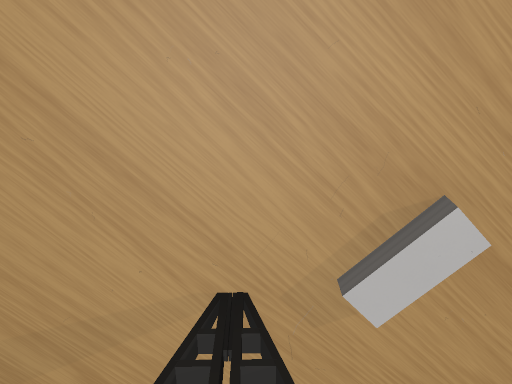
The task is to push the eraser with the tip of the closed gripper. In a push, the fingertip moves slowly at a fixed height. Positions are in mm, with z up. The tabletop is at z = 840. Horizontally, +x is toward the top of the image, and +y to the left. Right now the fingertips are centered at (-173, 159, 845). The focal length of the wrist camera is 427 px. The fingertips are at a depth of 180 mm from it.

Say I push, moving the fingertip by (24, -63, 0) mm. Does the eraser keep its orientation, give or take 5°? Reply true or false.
true
